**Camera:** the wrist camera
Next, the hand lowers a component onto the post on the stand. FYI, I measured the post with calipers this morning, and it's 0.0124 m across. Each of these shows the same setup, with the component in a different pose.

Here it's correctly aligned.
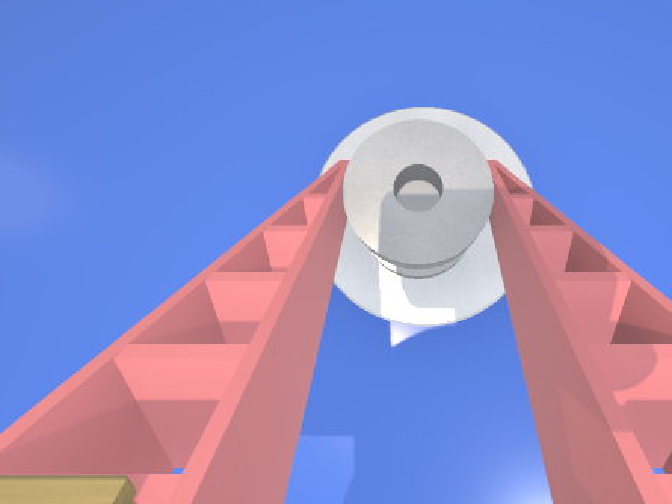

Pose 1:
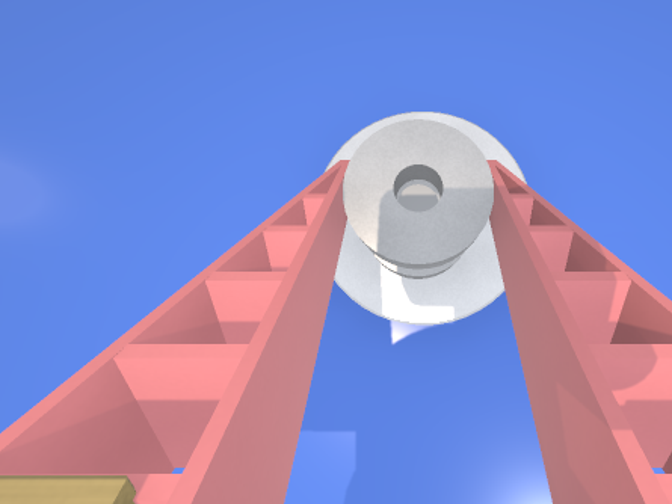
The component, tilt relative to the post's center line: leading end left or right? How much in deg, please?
right, 0.1 degrees
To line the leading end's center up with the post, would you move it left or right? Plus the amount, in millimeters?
0.0 mm
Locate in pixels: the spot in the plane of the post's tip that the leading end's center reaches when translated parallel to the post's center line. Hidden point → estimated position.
(418, 204)
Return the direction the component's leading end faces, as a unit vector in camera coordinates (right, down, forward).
[0.00, 0.30, 0.95]

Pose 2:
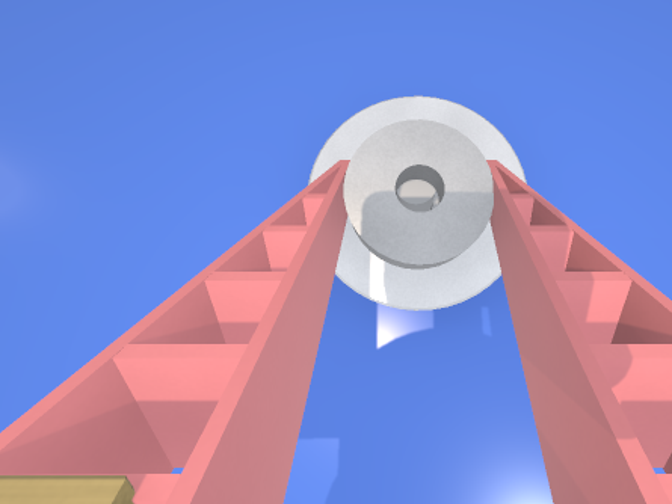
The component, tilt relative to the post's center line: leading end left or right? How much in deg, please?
left, 2.1 degrees
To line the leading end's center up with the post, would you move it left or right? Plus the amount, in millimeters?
left, 0.8 mm
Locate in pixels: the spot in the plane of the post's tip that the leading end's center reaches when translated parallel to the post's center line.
(416, 201)
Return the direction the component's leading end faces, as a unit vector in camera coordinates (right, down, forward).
[-0.07, 0.29, 0.95]

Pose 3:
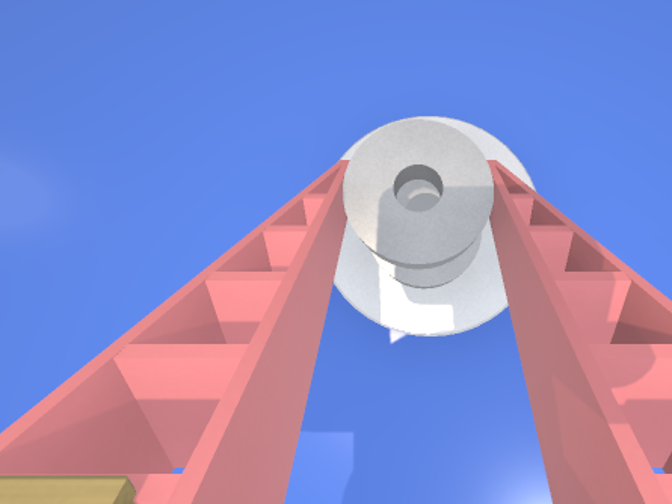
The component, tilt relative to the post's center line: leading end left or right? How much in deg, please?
0.0 degrees
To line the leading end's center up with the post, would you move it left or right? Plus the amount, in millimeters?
right, 2.2 mm
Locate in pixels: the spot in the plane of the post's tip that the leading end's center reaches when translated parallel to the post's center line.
(418, 202)
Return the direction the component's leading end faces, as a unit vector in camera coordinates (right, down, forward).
[0.00, 0.30, 0.95]
